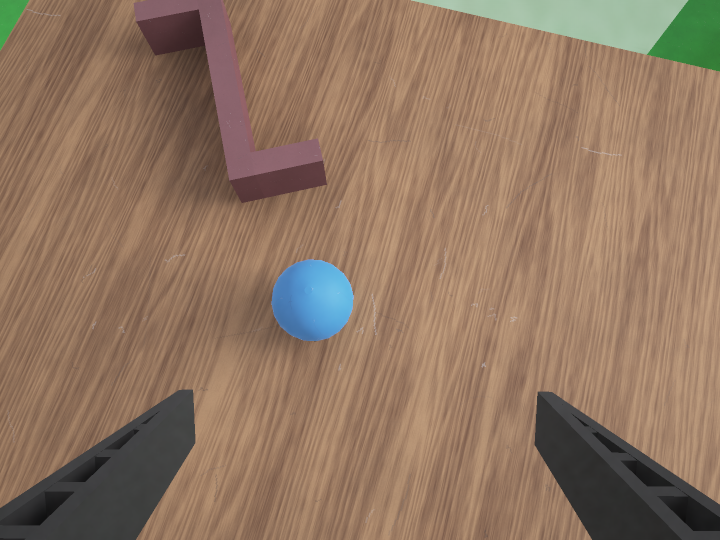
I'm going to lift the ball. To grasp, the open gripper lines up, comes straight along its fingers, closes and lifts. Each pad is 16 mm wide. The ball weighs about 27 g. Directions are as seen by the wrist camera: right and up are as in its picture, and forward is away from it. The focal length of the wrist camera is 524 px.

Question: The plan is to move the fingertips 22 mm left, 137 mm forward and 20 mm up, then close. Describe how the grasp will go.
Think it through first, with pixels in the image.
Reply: Open fingertips: (233, 310) and (413, 311)
Their height above the table: 18 mm
Way in: clear.
The fingers overlap it by 24 mm from their tips.
Width at the pads: 43 mm
Once gripped, the pads press on it head-on.
Weight: about 27 g
Center of mass: (312, 300)
The pads can hold that.
Answer: It's held firmly, and lifts cleanly.
